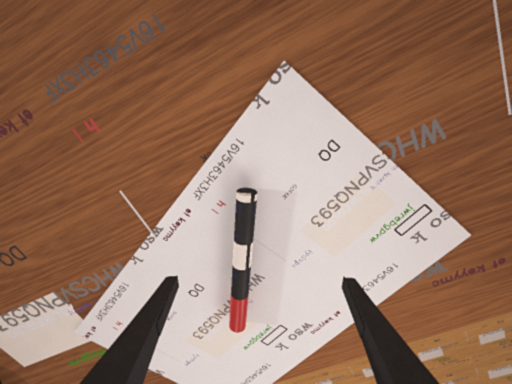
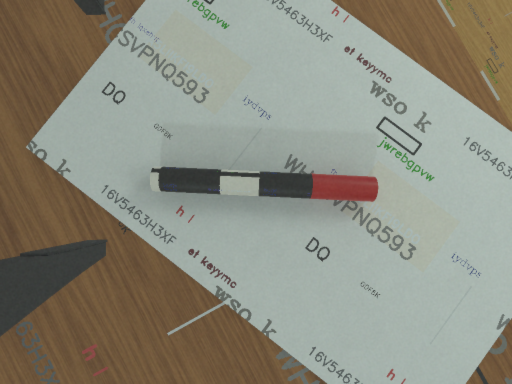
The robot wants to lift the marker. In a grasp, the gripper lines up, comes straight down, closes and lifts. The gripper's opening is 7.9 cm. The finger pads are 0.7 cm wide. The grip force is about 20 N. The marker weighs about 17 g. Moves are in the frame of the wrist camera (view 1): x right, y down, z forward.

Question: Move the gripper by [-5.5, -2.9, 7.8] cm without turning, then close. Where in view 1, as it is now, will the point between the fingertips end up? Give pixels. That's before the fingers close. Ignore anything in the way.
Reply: [187, 210]

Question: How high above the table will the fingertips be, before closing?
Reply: 1.0 cm

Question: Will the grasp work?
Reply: No.

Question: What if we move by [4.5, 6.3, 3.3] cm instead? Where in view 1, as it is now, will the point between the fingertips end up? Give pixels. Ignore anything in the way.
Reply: [333, 368]

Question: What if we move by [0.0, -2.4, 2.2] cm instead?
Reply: [259, 226]

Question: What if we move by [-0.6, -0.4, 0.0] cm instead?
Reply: [246, 273]

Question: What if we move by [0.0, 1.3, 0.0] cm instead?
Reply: [259, 308]

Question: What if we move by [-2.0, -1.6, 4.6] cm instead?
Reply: [227, 234]

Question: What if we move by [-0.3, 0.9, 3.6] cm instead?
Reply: [253, 277]

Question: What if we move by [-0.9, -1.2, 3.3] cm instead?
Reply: [243, 244]

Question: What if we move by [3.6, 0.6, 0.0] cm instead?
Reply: [335, 294]
